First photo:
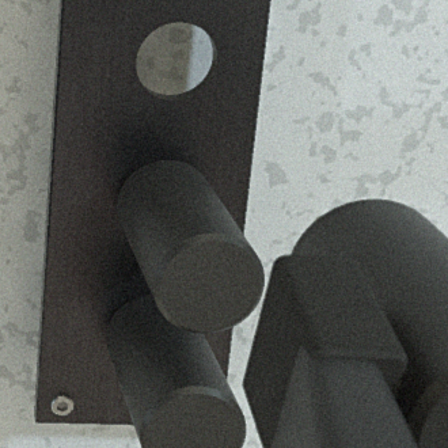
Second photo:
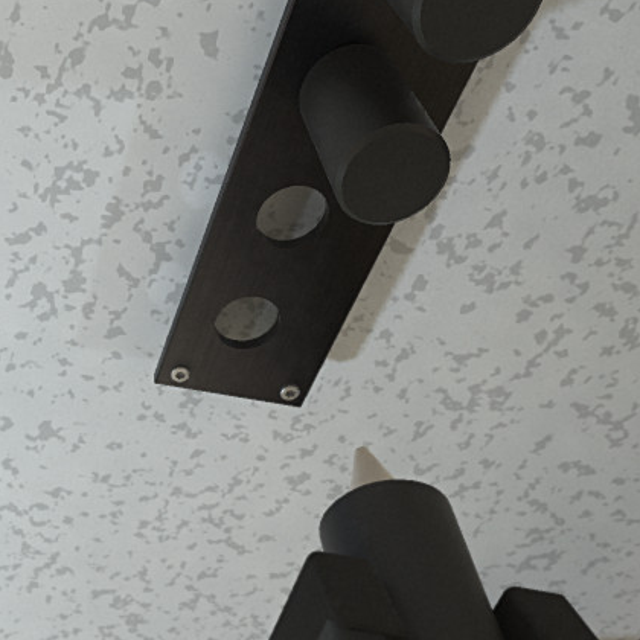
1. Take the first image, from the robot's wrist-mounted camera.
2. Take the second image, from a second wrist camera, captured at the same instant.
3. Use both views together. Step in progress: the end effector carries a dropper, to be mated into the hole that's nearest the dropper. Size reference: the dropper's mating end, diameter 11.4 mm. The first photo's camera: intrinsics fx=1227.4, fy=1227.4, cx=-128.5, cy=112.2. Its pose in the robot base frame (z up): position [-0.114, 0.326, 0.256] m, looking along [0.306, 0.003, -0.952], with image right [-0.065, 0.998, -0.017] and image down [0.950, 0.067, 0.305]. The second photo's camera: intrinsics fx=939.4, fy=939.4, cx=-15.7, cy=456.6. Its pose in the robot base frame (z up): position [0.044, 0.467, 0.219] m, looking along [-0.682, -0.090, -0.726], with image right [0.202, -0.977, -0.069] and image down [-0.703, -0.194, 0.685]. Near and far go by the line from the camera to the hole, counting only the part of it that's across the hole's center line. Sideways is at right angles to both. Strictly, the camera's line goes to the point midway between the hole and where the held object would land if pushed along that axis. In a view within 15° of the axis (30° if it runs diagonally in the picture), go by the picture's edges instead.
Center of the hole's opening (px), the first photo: (176, 61)
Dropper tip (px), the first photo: (322, 222)
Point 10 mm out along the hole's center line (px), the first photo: (188, 75)
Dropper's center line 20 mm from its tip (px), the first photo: (375, 284)
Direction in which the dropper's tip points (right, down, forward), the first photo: [0.02, -0.29, 0.96]
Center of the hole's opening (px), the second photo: (292, 218)
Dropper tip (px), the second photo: (361, 451)
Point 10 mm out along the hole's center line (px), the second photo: (299, 240)
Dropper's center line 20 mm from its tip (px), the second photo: (389, 539)
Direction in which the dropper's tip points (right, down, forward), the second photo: [0.07, -0.69, 0.72]
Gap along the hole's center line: 81.6 mm
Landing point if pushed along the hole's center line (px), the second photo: (283, 214)
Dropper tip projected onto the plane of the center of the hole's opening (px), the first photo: (188, 64)

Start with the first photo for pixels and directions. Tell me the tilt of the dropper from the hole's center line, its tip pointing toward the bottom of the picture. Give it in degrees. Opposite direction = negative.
+1

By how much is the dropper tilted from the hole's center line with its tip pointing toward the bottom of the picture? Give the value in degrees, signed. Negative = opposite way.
+1

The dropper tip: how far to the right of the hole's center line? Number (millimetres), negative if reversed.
+2.3

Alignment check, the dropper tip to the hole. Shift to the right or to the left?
Left
